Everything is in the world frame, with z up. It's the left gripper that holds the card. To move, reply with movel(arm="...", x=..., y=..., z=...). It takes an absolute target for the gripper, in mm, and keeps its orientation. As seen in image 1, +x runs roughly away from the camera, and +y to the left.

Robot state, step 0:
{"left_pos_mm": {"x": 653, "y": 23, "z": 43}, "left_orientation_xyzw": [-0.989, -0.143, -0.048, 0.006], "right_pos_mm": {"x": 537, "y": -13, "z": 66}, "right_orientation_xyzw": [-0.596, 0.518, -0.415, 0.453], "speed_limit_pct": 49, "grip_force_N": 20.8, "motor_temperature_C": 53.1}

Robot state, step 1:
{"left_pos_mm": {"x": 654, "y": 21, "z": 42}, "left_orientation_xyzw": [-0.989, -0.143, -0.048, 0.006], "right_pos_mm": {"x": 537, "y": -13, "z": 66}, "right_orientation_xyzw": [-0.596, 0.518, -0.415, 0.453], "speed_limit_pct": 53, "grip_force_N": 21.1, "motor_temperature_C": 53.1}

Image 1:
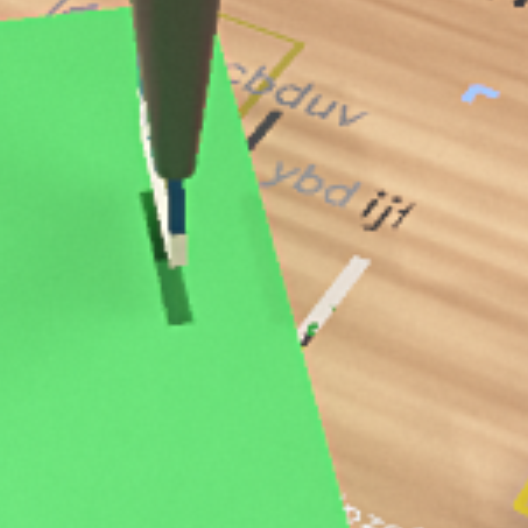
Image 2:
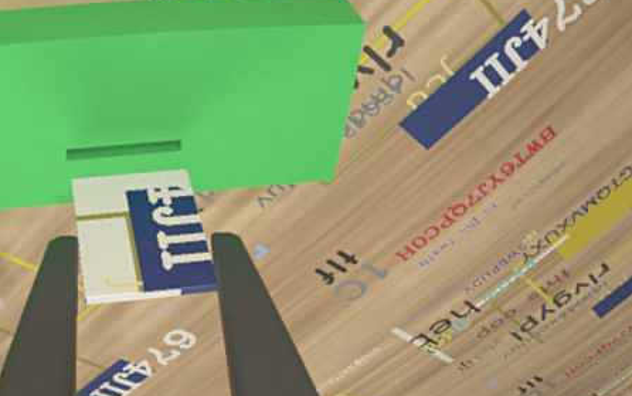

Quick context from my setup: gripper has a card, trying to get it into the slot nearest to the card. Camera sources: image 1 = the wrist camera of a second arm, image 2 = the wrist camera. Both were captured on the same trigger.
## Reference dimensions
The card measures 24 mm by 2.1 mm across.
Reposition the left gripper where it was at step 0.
movel(arm="left", x=653, y=23, z=43)
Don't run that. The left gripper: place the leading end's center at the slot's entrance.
movel(arm="left", x=654, y=21, z=33)
